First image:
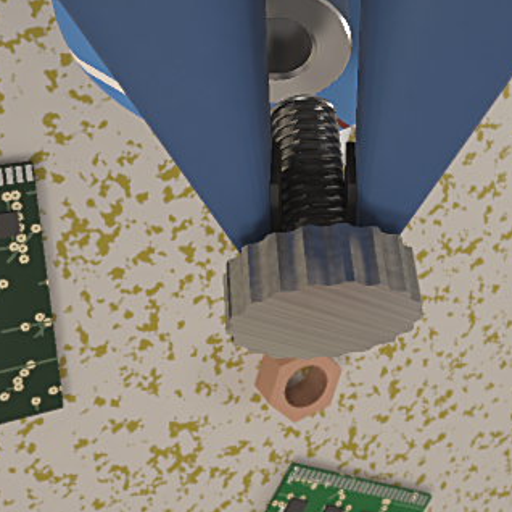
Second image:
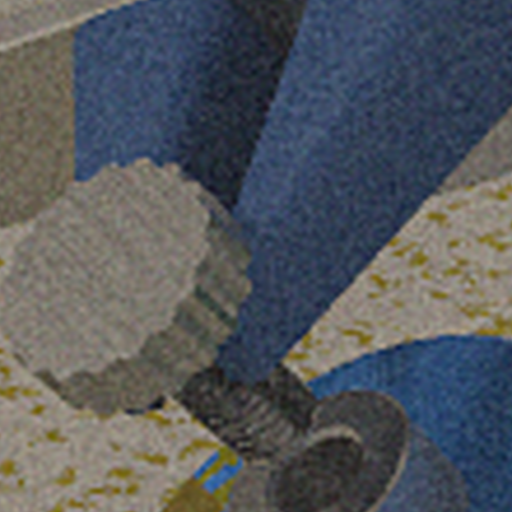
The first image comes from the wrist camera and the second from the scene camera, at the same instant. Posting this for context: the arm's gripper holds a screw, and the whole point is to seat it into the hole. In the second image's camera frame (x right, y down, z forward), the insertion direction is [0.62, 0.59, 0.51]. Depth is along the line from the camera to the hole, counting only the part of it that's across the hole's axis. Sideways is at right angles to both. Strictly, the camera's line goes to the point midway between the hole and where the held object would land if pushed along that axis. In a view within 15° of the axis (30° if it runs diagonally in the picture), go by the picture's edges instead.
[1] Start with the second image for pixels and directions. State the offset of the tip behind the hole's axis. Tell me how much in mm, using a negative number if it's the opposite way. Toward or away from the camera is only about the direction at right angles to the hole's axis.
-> -4.2
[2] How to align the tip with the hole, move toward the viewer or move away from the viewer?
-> Away
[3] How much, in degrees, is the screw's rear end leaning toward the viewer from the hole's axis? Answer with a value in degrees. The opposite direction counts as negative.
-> 9
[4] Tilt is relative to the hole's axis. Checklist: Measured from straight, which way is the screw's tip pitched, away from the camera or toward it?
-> The tip is pitched 9° away from the camera.
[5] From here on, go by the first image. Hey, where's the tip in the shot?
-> (301, 114)
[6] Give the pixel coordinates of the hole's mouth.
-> (276, 50)
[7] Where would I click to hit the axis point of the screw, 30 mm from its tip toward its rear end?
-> (324, 315)
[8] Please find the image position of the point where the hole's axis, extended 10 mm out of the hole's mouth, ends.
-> (277, 98)
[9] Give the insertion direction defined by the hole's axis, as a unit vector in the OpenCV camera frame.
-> [-0.04, -0.77, 0.63]
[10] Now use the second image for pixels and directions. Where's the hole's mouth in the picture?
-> (314, 473)
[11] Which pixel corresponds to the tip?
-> (277, 425)
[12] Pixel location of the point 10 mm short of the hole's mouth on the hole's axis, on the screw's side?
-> (260, 413)
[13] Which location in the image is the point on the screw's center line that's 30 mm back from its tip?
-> (109, 274)
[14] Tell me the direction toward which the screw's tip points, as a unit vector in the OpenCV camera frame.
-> [0.62, 0.47, 0.63]
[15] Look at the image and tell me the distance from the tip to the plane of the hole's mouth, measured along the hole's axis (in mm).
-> 10.5 mm
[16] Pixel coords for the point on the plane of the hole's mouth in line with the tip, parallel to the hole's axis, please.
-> (335, 488)
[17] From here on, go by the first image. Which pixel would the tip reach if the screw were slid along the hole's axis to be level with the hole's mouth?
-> (298, 63)
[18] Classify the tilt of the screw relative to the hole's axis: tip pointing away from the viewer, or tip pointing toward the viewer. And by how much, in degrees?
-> Toward, 9°
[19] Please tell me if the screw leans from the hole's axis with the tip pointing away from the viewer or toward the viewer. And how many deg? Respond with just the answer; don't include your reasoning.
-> Toward, 9°
